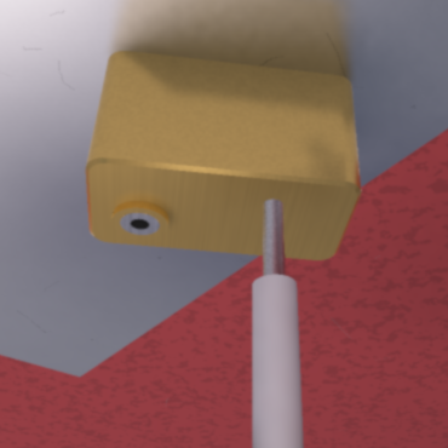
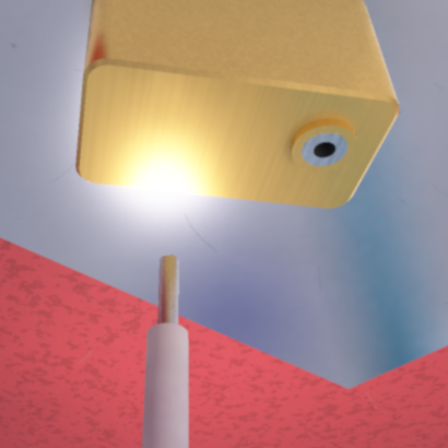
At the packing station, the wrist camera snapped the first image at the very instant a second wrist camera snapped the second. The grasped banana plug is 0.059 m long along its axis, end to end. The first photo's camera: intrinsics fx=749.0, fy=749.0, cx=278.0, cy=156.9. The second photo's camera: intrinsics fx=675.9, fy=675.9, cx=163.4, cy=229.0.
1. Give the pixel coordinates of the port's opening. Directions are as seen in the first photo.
x=139, y=224

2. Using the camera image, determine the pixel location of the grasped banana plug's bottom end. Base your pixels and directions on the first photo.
x=272, y=202

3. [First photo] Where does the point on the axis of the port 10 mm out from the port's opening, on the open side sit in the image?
x=134, y=262

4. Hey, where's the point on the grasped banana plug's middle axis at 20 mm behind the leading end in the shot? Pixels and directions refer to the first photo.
x=274, y=295

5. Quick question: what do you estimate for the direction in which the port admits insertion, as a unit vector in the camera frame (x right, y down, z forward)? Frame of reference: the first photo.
[0.00, -0.78, 0.63]

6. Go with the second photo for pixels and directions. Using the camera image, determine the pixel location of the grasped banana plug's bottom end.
x=169, y=258

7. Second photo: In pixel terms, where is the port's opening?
x=324, y=149

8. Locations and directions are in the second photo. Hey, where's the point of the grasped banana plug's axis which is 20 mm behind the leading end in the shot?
x=167, y=343

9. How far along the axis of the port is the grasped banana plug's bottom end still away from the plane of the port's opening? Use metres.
0.0098 m

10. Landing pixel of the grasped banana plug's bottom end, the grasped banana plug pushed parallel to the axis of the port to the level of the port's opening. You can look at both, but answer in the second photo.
x=168, y=222

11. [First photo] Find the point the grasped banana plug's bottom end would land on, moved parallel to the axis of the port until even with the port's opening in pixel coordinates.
x=273, y=163

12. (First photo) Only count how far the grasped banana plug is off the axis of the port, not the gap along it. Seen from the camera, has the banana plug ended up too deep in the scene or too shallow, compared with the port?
Too shallow

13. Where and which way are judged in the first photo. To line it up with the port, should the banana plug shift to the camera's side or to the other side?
the other side

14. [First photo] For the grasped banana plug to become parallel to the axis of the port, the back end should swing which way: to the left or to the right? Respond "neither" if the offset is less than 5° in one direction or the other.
neither

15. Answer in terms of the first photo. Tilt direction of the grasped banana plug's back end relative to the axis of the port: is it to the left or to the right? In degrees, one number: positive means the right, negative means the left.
1.2
